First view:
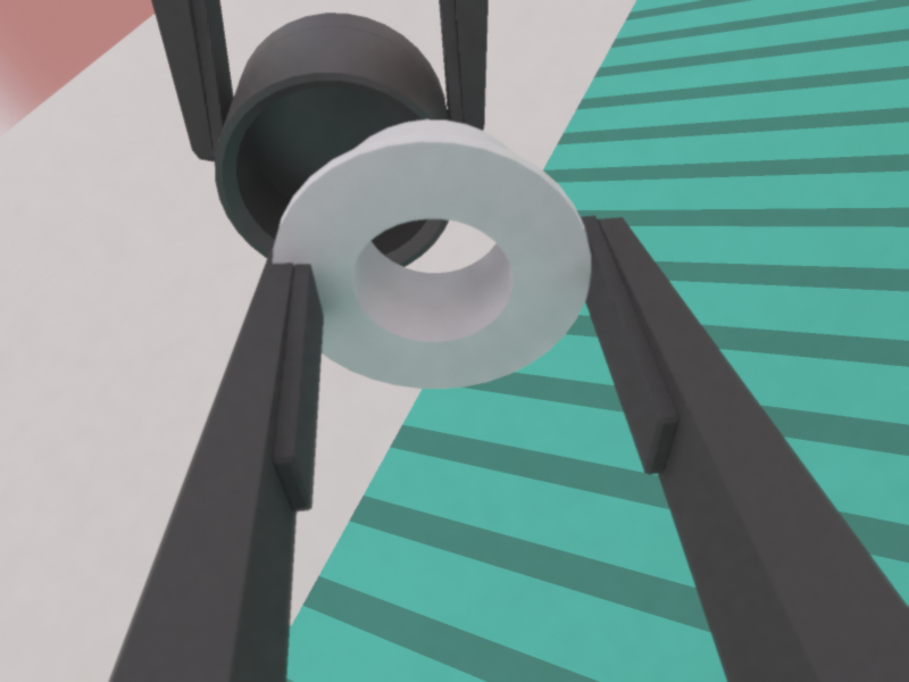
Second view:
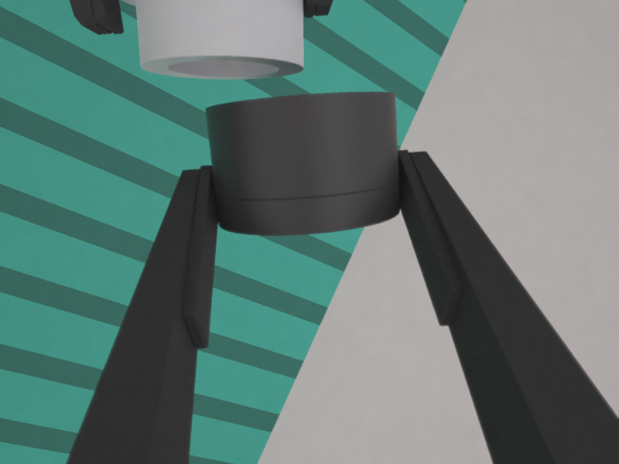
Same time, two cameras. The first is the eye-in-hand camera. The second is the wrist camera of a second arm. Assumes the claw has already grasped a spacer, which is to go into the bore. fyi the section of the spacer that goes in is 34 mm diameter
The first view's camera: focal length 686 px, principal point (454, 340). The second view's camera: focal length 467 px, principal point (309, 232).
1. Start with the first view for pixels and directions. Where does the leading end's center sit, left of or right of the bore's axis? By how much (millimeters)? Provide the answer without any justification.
right, 15.7 mm

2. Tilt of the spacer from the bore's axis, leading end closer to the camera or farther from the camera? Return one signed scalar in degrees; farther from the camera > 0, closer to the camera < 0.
0

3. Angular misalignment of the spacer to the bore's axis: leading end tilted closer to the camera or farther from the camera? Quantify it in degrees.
0°
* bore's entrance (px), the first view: (338, 189)
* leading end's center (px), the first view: (433, 217)
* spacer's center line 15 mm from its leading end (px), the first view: (432, 275)
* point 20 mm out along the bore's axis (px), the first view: (333, 262)
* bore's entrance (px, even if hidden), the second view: (300, 102)
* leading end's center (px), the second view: (224, 69)
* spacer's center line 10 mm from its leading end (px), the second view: (222, 19)
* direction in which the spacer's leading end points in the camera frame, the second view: [0.01, 0.98, 0.20]
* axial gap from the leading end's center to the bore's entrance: 8.2 mm
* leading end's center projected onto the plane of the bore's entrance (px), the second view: (228, 108)
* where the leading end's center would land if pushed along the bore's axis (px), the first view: (431, 190)
